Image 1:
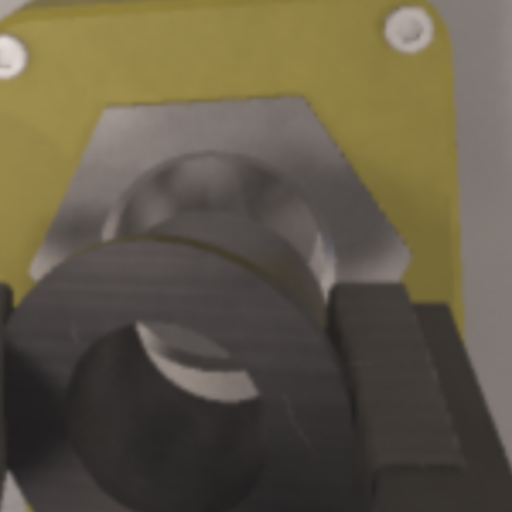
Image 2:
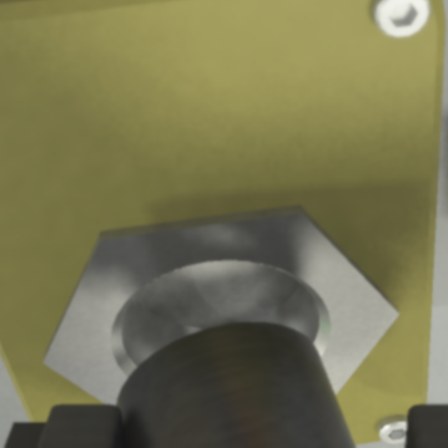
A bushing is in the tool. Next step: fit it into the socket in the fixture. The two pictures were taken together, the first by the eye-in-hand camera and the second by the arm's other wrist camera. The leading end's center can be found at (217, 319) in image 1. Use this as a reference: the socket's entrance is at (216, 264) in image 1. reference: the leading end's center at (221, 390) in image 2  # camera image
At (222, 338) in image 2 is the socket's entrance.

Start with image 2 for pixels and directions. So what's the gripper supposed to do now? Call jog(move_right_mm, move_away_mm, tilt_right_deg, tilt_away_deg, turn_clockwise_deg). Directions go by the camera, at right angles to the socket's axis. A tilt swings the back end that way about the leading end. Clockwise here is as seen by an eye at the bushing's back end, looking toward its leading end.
jog(0.6, 2.2, -10, -3, 0)
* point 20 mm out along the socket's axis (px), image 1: (206, 344)
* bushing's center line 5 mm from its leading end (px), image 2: (230, 424)
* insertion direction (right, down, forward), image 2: [-0.10, -0.61, 0.78]
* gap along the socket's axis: 10.2 mm
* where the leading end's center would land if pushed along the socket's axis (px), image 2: (216, 328)
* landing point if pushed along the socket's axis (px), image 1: (221, 280)
